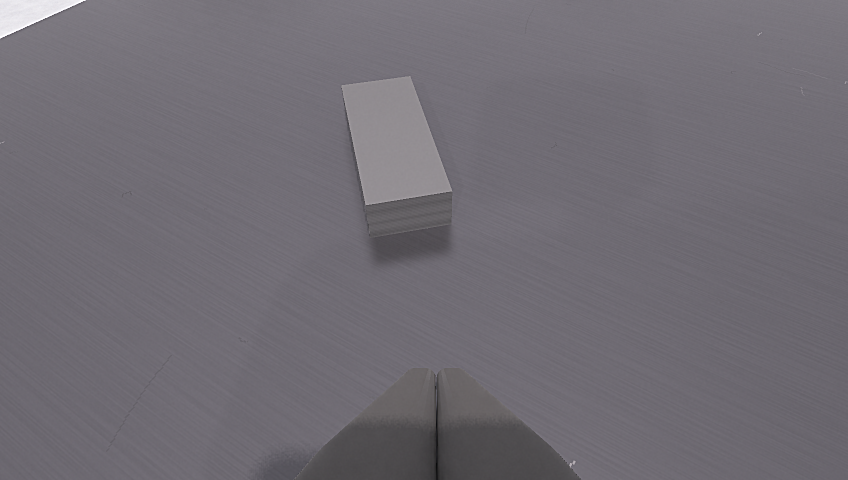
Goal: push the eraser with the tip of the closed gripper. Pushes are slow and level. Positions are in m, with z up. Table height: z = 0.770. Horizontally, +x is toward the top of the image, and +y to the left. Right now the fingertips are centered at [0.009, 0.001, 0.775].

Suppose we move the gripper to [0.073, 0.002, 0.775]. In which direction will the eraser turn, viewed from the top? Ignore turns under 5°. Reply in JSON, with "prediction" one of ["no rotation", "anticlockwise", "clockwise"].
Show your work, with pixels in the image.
The push goes from [436, 389] to [428, 180].
In the image, it goes mostly up.
The center of mass is at [392, 149].
The push's line passes right of the center of mass.
Pushing up, right of the center of mass, turns it counterclockwise.
Answer: {"prediction": "anticlockwise"}

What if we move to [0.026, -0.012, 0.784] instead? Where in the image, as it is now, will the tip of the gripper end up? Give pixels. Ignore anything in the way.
[493, 293]

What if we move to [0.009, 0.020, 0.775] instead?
[344, 388]
